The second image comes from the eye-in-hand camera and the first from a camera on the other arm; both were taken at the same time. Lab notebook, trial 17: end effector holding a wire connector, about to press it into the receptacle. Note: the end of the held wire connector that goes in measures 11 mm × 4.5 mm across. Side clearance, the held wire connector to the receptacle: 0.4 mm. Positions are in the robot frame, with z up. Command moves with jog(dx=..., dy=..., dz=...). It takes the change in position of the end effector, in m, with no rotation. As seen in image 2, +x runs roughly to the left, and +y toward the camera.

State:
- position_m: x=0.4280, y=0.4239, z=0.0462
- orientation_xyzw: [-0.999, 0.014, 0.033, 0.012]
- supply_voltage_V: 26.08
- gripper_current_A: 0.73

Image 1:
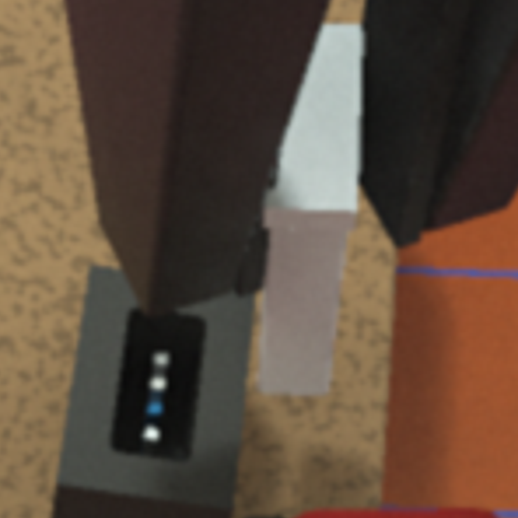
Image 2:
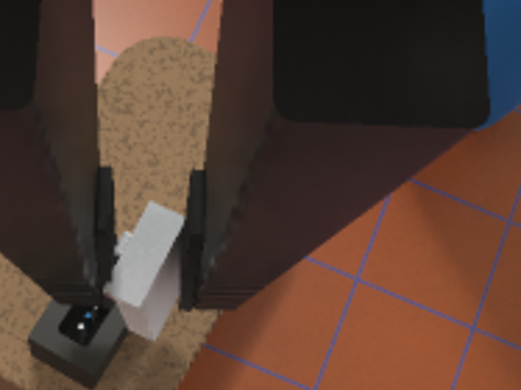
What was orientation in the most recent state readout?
[-0.999, 0.014, 0.033, 0.012]
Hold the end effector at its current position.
jog(dx=0.0000, dy=0.0000, dz=0.0000)
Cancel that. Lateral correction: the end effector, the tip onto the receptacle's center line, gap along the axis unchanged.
jog(dx=0.0096, dy=0.0003, dz=0.0000)
